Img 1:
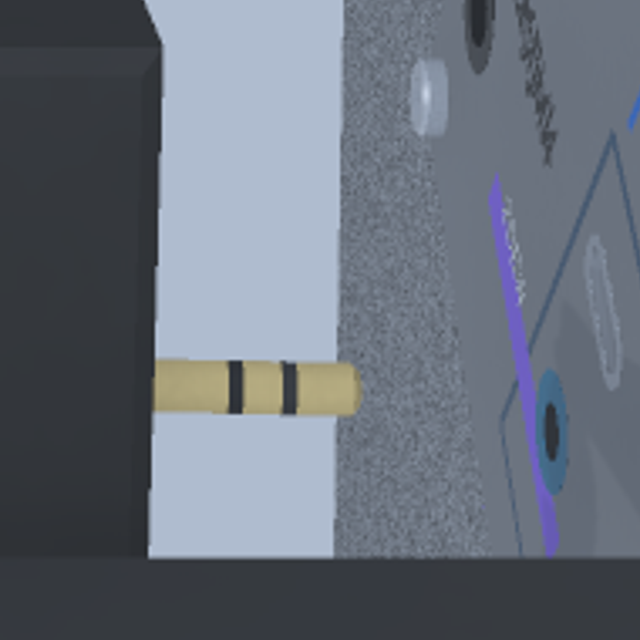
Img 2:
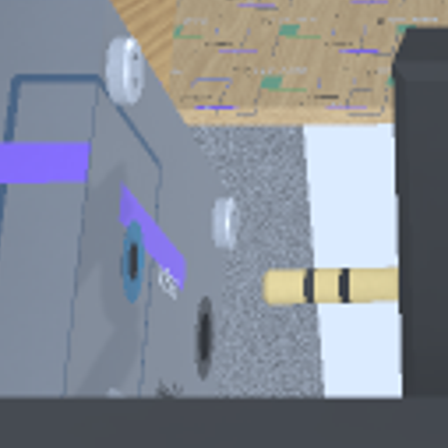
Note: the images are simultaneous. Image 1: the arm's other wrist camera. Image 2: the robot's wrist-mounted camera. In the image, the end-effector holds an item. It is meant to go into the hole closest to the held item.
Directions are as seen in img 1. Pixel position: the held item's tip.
(358, 389)

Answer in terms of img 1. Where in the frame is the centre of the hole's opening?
(551, 431)

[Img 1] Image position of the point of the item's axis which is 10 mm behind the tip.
(206, 386)

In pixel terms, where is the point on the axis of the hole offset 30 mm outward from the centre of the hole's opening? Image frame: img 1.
(98, 426)

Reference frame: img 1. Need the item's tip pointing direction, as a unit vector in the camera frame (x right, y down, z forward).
[1.00, 0.01, -0.05]

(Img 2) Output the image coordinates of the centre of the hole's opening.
(133, 261)

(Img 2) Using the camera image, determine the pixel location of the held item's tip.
(263, 287)

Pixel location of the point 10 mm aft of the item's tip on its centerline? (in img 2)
(363, 285)

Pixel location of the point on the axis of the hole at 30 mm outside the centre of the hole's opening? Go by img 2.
(433, 258)

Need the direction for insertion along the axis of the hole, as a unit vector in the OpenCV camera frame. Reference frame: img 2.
[-1.00, 0.01, -0.03]

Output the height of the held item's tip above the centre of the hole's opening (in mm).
12.9 mm

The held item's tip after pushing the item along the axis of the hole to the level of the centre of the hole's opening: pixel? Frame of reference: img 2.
(135, 288)

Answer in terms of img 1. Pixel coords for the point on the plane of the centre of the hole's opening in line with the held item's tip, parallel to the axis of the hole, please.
(555, 391)

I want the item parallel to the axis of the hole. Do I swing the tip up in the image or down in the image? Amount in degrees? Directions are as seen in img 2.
up, 1 degree

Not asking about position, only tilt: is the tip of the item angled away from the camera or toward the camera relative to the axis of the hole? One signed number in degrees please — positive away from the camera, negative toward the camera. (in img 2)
-1

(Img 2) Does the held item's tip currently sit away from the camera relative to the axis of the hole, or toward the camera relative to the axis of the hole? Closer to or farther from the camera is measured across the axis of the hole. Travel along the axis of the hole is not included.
away

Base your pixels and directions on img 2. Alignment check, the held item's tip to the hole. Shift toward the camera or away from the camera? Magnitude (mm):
toward, 1.0 mm

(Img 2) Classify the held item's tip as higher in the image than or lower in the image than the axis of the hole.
lower
